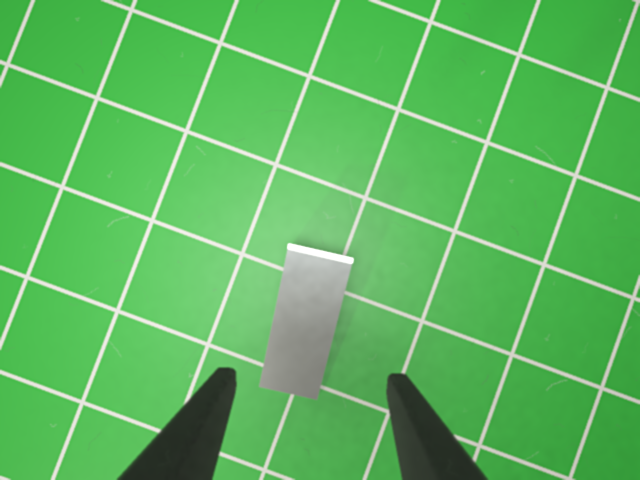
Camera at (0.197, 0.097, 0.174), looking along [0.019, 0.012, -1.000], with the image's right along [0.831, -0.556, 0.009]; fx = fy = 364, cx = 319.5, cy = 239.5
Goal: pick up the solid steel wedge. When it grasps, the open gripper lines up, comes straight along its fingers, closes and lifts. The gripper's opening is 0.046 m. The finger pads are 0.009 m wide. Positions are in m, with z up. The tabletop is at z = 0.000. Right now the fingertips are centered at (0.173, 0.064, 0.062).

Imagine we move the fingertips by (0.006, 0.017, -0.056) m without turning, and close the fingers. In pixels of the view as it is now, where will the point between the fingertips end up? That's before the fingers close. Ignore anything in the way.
(303, 298)

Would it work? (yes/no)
yes

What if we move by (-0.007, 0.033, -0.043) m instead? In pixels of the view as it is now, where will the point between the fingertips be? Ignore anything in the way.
(255, 289)

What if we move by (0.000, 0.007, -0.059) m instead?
(305, 323)
